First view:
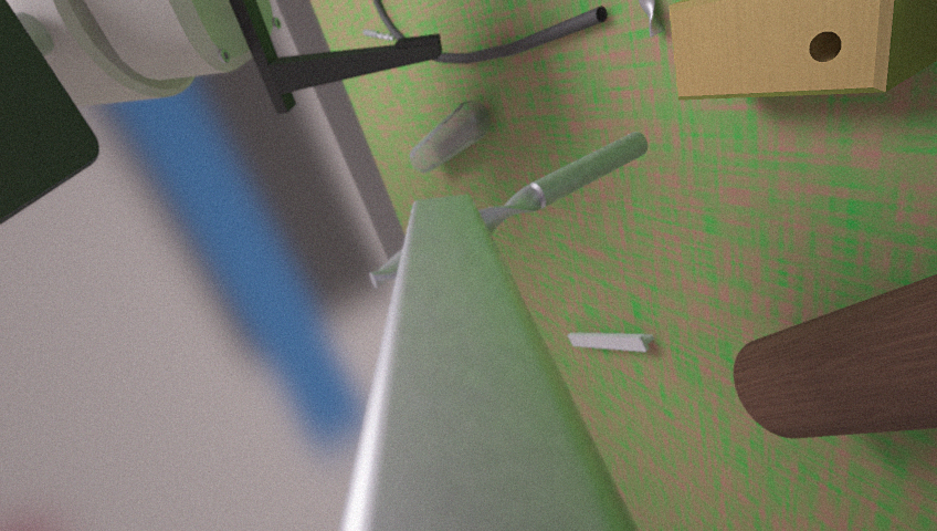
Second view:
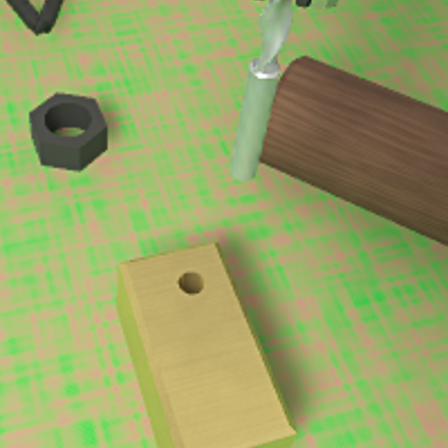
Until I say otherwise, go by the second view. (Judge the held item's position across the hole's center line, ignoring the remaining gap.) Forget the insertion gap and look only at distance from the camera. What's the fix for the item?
Move it away from the camera.
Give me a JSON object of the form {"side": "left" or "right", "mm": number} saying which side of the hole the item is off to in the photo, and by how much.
{"side": "right", "mm": 5}
